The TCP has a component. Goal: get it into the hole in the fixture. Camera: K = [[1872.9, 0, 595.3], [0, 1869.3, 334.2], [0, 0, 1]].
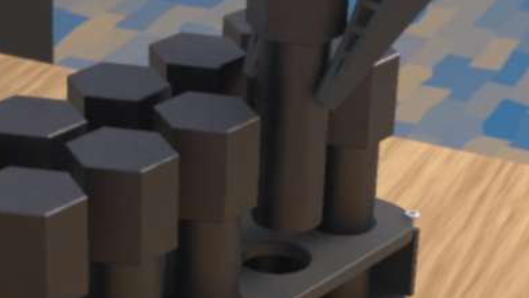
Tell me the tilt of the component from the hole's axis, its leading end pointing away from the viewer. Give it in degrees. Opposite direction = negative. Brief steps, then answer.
If it were straight, the component would be seen about 64° from end-on
It's seen about 64° from end-on
Its rear end leans 64 - 64 = 0°
=> 0

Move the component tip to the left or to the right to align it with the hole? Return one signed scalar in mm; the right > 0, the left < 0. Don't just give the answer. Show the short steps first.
Leading end at (286,216), hole at (274,257)
Gap along the axis ≈ 14.8 mm
Pushed straight in, it lands at (284,253)
Its miss has a component of 9.6 px to the right
Scale that way ≈ 2.83 px/mm
Offset = 9.6 / 2.83 = 3.4 mm
=> -3.4

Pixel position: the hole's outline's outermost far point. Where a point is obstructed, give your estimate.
(275,241)

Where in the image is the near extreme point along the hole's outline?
(273,273)

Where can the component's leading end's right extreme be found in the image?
(321,219)

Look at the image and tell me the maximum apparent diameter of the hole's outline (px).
71 px

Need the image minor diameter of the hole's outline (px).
32 px

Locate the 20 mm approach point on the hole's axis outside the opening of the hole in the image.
(277,206)

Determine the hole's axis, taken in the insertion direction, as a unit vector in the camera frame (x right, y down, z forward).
[-0.13, 0.87, 0.48]

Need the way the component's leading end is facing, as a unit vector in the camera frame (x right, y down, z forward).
[-0.13, 0.87, 0.48]

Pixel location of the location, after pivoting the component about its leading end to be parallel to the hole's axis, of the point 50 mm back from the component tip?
(293,85)
